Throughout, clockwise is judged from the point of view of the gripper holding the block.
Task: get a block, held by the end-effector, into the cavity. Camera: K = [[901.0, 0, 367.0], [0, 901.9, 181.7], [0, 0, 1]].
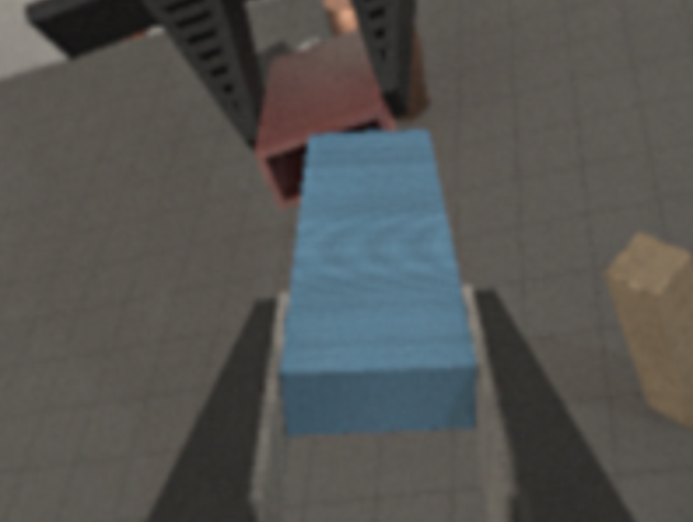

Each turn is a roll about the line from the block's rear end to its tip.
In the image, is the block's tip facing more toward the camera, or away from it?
away
